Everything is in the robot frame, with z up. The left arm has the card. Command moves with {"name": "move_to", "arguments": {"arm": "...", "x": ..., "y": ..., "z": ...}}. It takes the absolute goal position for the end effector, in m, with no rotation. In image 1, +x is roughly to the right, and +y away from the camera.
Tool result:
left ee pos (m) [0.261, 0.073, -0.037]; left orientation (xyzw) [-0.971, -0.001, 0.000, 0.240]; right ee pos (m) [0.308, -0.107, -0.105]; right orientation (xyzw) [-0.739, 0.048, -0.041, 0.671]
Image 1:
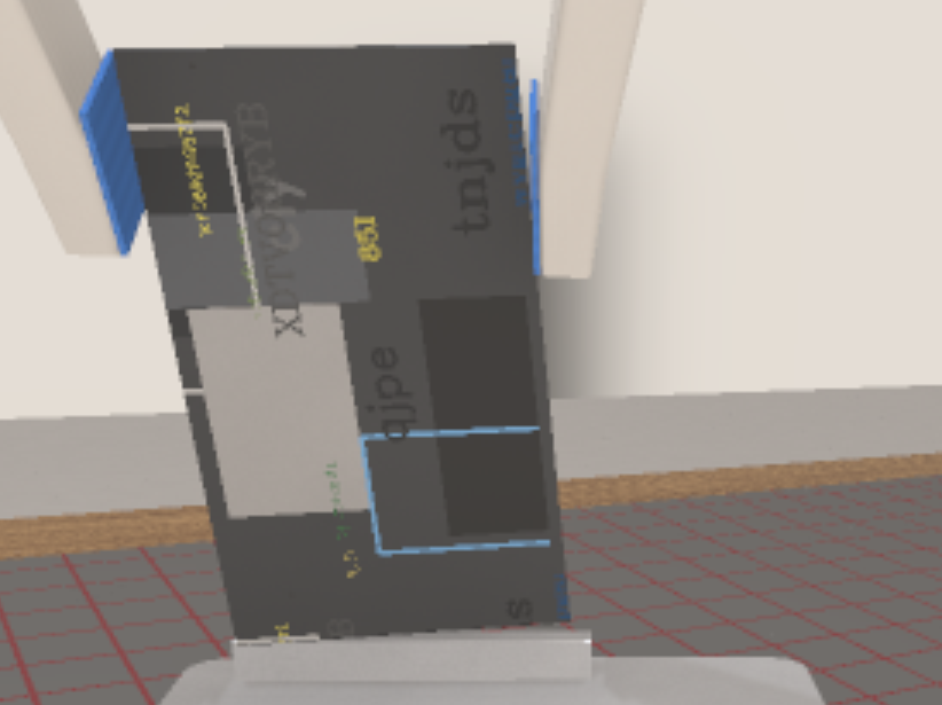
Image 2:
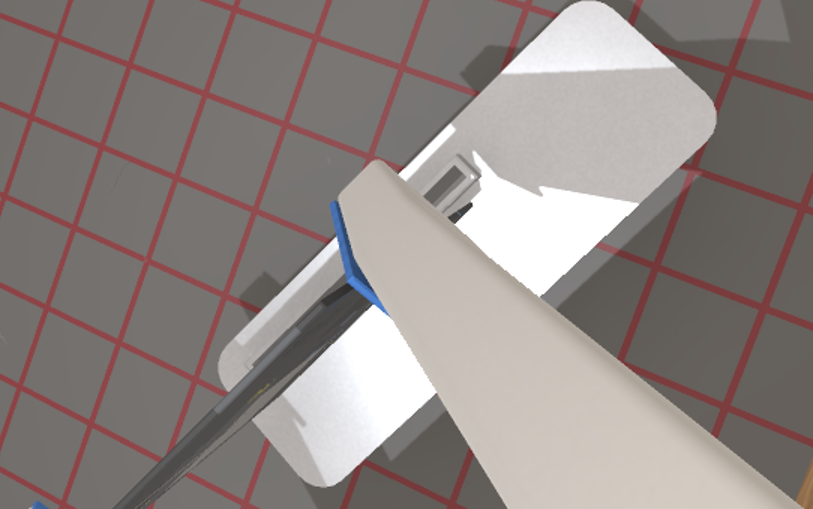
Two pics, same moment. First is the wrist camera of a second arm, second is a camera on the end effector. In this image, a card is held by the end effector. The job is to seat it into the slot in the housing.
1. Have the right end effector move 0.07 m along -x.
{"name": "move_to", "arguments": {"arm": "right", "x": 0.238, "y": -0.107, "z": -0.105}}
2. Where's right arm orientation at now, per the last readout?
[-0.739, 0.048, -0.041, 0.671]
